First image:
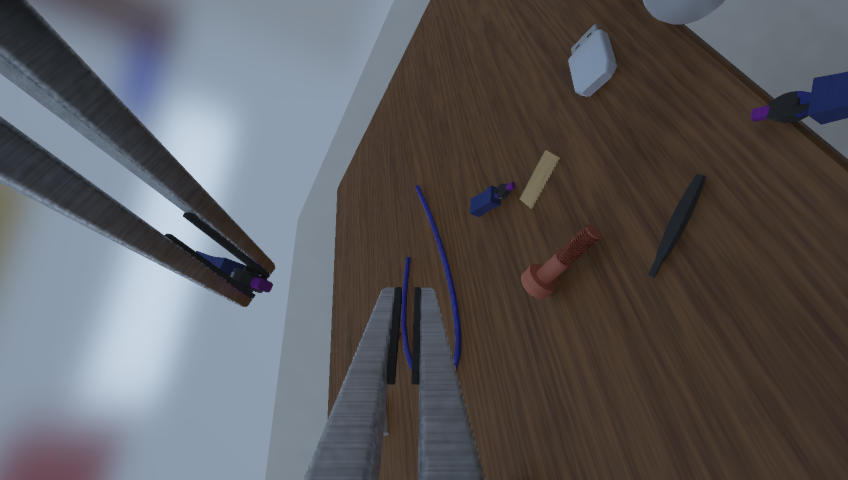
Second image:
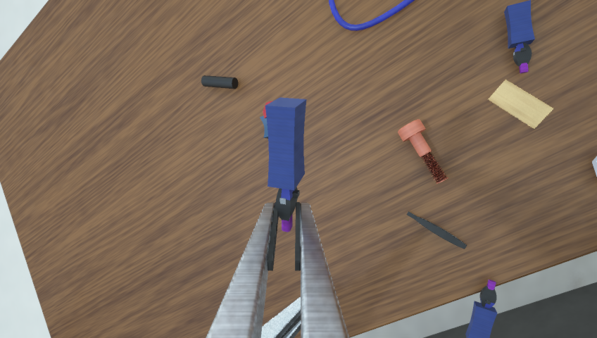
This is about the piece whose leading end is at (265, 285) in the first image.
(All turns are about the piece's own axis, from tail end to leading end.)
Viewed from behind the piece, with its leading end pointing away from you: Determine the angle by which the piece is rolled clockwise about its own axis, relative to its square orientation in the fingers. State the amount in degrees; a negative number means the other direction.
+16
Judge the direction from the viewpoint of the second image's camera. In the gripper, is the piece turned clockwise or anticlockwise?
Clockwise
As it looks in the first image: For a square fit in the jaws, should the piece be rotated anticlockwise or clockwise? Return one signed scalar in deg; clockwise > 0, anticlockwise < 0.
+16
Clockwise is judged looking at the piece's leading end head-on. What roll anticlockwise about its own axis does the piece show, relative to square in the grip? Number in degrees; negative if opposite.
+16
